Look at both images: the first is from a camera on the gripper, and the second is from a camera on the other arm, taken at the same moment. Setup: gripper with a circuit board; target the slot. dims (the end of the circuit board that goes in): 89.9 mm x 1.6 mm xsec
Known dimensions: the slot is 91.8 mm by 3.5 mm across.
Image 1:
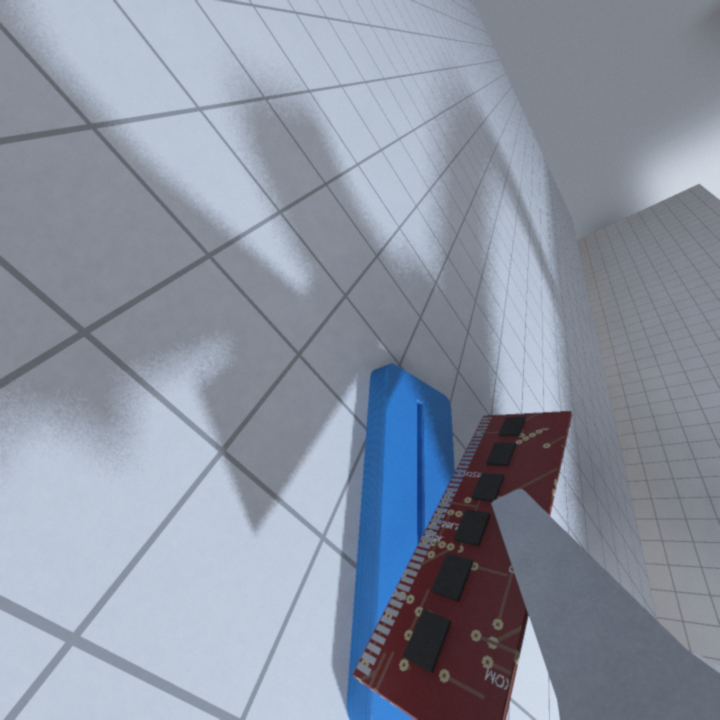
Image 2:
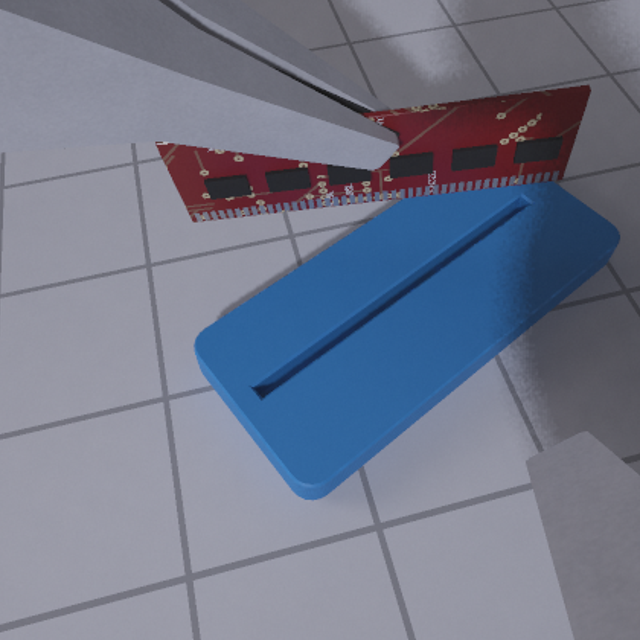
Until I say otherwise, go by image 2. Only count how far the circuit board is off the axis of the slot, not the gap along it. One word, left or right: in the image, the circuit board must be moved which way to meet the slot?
right
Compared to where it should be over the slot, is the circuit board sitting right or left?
left
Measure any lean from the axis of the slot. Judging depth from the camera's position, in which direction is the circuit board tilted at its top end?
Toward the camera's position
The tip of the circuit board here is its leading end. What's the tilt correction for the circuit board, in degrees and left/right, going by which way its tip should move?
5° left
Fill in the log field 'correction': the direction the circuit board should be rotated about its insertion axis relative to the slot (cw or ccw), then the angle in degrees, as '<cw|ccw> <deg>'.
ccw 36
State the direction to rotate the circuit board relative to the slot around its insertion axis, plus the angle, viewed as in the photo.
counterclockwise, 36°
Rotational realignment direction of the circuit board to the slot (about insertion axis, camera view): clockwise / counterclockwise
counterclockwise
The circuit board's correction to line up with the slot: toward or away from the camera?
Toward
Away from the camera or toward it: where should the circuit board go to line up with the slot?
Toward it
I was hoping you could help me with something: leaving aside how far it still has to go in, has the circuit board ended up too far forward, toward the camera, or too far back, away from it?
back
